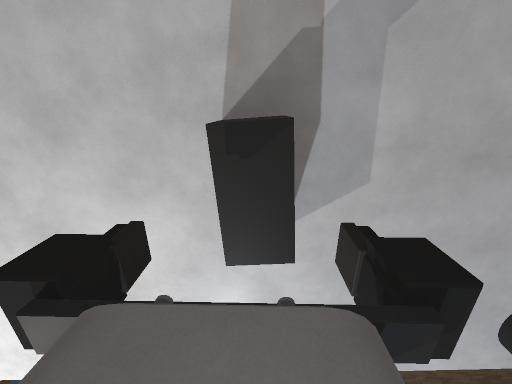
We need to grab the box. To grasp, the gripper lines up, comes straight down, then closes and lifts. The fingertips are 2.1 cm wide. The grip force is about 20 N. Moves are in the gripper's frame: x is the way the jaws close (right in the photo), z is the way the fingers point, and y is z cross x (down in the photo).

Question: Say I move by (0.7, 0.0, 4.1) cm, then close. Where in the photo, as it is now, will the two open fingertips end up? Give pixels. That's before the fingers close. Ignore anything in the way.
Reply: (187, 208) and (328, 209)

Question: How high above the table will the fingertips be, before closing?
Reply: 6.1 cm

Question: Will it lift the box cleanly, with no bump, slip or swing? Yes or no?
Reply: No

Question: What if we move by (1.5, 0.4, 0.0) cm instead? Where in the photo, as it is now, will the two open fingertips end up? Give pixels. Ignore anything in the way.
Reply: (177, 246) and (365, 249)

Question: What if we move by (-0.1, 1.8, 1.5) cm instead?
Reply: (163, 253) and (323, 254)

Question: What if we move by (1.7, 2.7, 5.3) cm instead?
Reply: (208, 232) and (332, 233)

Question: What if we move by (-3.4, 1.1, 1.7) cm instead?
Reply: (109, 240) and (268, 241)
